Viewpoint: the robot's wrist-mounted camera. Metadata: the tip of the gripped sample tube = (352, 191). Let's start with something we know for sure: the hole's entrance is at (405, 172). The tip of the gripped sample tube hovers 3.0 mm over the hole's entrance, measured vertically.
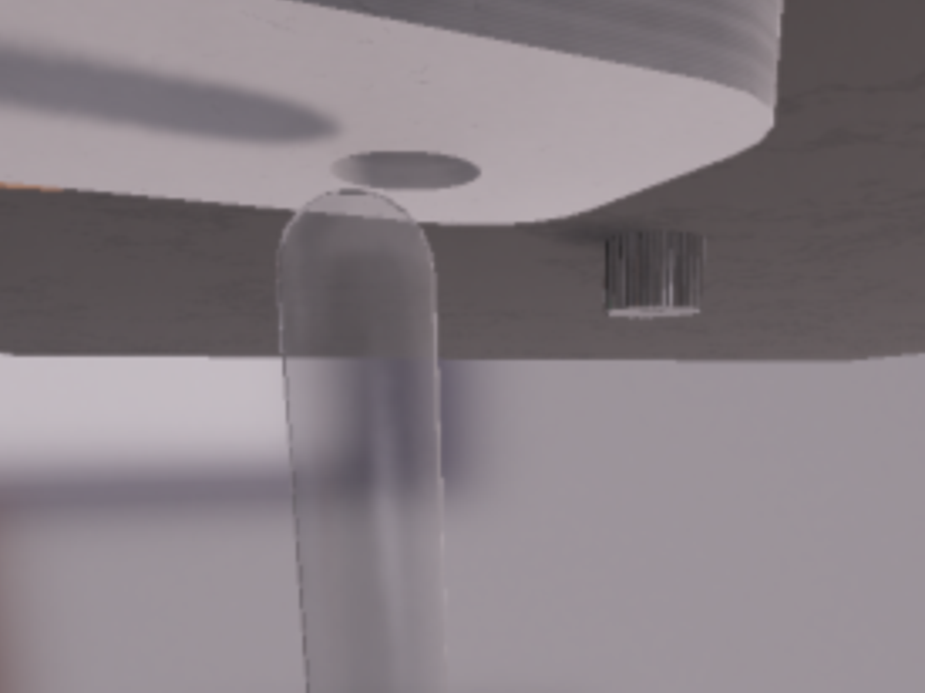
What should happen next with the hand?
Shift the gripped sample tube 0.0035 m right and 0.0076 m away from the camera. Then push it straight in.
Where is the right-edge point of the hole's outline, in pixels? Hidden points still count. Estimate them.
(480, 174)
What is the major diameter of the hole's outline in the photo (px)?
152 px
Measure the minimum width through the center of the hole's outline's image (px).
40 px
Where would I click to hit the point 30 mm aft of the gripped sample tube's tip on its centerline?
(376, 664)
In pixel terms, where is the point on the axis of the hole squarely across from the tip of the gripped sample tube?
(406, 219)
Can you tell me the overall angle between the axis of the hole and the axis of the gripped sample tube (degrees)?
1°
